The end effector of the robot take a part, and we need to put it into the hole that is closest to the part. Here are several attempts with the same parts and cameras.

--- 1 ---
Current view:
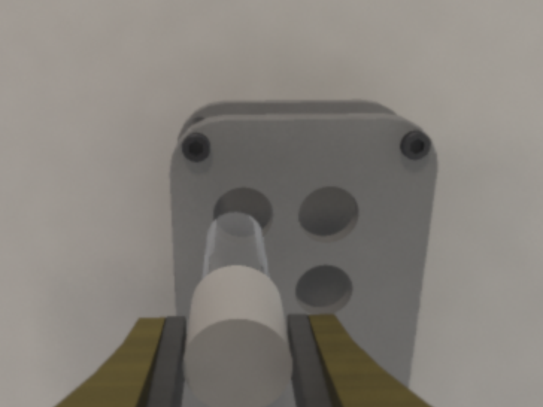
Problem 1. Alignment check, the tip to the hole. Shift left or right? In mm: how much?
Right, 1.9 mm
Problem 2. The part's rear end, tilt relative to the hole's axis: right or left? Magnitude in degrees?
Left, 1°
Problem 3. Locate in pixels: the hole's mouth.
[243, 216]
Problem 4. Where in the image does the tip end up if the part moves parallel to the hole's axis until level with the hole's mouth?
[233, 210]
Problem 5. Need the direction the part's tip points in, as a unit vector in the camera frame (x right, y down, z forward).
[0.00, -0.30, 0.95]

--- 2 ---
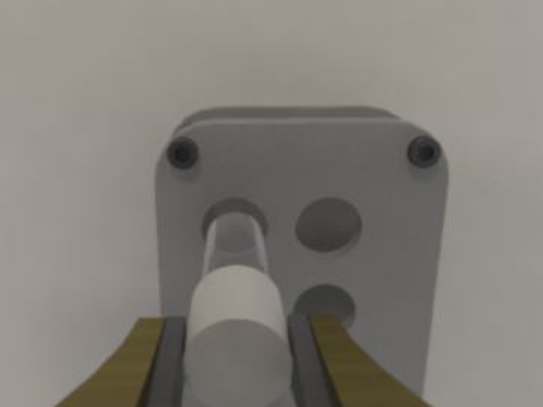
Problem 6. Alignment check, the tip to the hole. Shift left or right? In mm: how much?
0.0 mm
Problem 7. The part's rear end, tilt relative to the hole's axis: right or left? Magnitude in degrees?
0°
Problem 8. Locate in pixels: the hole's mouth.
[234, 229]
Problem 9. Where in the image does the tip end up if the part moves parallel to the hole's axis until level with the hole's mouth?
[234, 229]
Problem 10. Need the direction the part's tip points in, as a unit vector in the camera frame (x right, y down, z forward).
[0.00, -0.30, 0.95]
